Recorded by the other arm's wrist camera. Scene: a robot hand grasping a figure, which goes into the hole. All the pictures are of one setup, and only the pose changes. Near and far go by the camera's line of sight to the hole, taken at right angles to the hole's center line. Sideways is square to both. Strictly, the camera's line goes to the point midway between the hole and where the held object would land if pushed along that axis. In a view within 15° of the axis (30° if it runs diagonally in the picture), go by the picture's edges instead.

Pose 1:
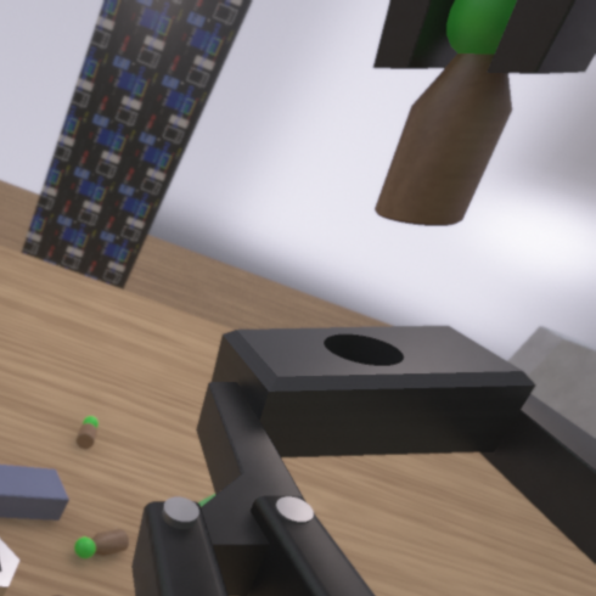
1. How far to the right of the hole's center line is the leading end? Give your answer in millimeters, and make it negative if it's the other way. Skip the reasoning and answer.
0
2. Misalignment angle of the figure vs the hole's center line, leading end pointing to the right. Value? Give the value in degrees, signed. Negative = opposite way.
0
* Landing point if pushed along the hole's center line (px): (362, 349)

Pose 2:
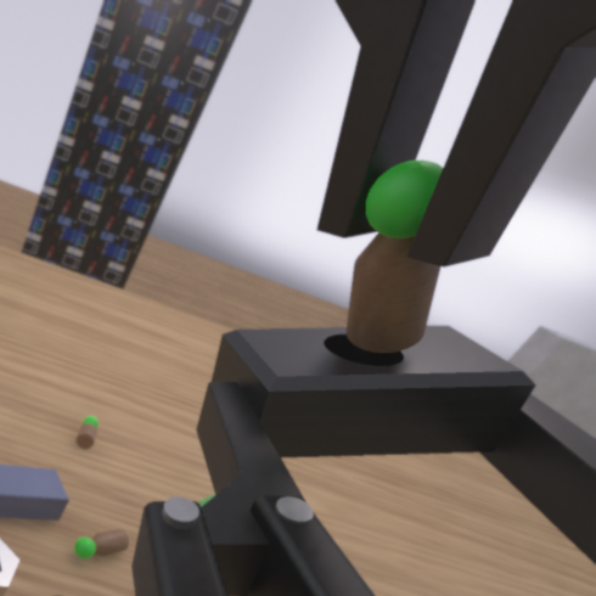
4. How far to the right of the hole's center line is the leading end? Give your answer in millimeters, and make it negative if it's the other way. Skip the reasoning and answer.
2
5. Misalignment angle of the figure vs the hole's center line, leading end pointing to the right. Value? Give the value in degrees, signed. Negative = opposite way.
9
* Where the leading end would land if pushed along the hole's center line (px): (379, 343)

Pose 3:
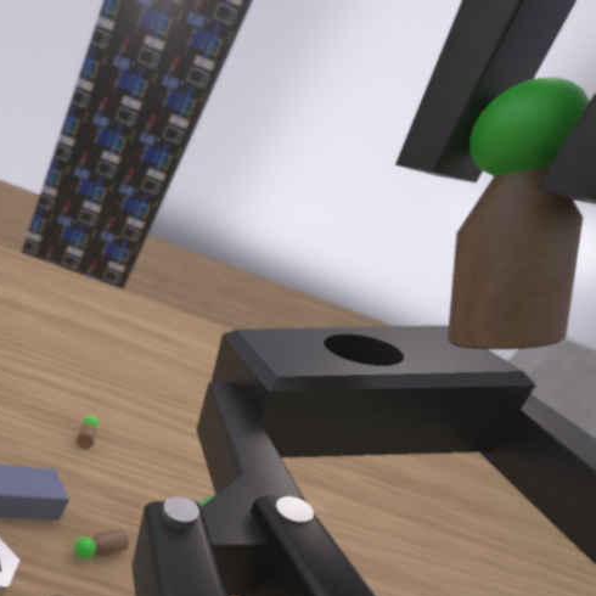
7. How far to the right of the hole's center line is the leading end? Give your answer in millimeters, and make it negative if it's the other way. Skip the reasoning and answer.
17
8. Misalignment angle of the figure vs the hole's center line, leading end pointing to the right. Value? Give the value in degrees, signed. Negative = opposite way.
18
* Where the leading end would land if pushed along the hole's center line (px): (460, 418)

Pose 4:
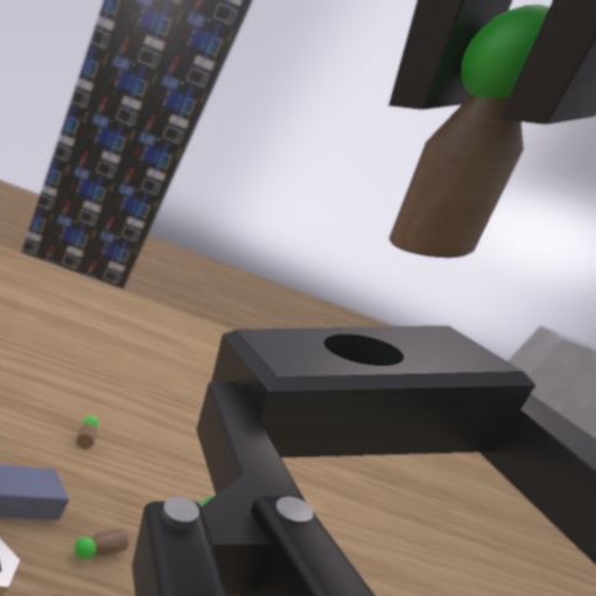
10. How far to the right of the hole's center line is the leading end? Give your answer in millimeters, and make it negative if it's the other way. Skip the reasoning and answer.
3
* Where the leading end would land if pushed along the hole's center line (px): (386, 347)

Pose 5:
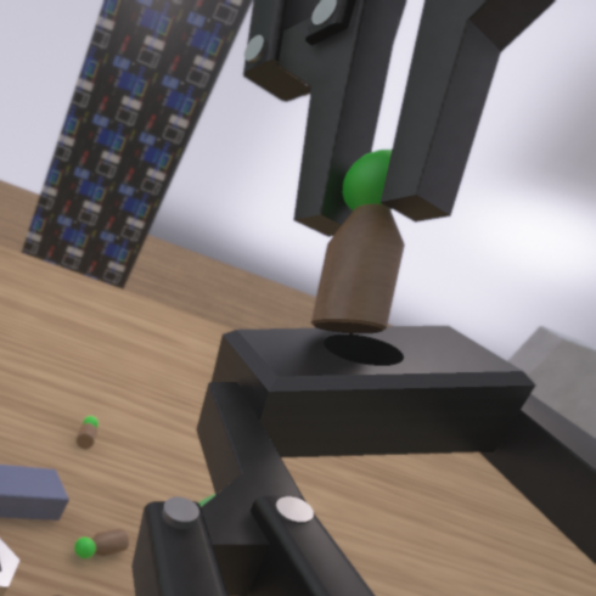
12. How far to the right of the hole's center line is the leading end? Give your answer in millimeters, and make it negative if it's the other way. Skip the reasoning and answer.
-4
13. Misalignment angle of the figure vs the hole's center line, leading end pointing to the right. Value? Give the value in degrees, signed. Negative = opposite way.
8
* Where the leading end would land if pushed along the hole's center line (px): (341, 343)

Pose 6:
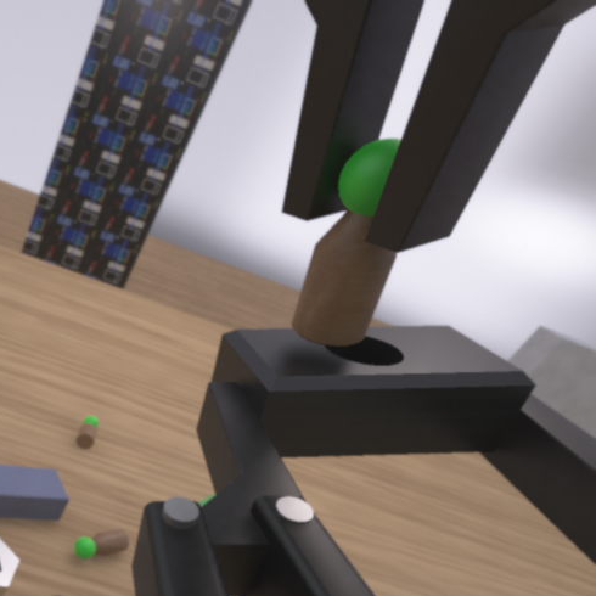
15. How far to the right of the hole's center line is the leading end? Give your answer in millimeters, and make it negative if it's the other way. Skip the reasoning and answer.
-7
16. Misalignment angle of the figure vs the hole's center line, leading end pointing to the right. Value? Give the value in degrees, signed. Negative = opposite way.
0
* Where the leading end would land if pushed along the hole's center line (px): (321, 345)

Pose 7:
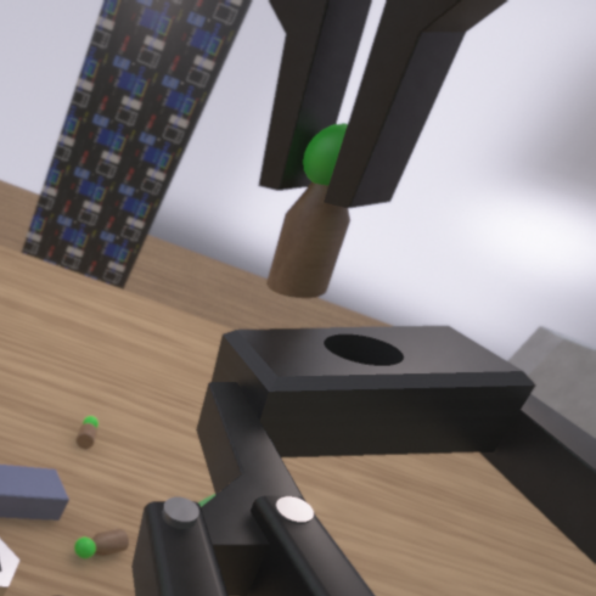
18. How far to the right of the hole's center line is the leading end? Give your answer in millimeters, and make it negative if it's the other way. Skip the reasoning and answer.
-15
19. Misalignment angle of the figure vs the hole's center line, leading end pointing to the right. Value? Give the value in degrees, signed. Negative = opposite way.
0
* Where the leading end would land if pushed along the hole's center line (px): (292, 298)

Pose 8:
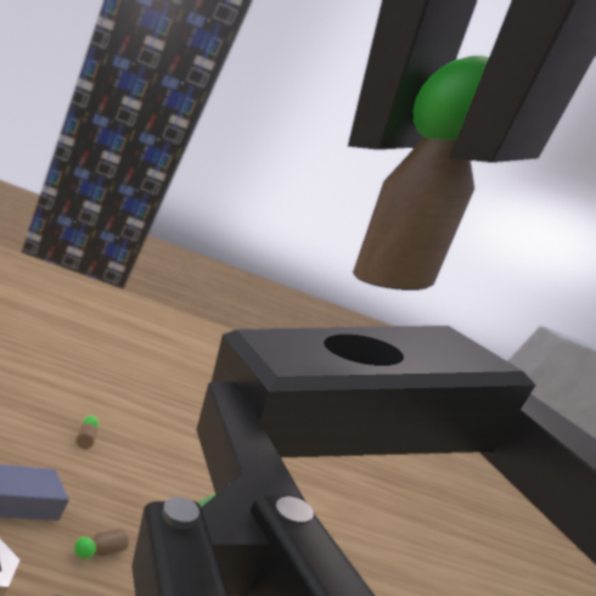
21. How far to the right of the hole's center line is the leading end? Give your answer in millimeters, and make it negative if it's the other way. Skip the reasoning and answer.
0
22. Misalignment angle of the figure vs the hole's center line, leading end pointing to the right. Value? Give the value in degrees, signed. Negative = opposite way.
1
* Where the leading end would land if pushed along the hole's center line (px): (363, 348)
